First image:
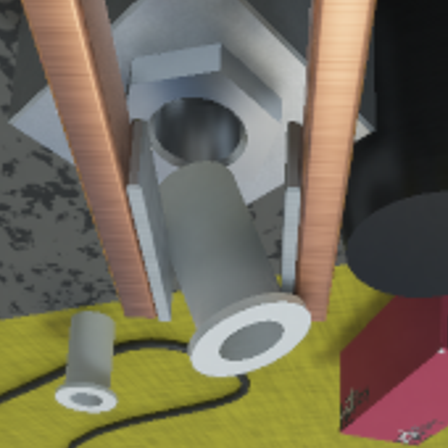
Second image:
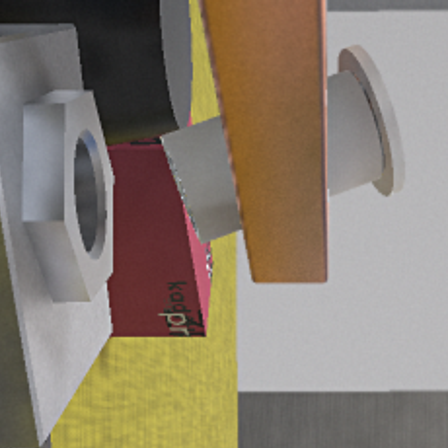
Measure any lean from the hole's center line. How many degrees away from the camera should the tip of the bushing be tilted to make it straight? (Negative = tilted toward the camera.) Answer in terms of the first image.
-3°

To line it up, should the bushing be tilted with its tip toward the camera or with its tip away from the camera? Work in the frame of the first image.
Tilt it 3° with its tip toward the camera.

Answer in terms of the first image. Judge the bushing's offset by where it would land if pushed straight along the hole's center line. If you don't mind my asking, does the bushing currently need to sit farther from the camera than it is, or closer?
farther

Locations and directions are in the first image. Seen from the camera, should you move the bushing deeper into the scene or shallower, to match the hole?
Deeper

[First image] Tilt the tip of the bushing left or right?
Right
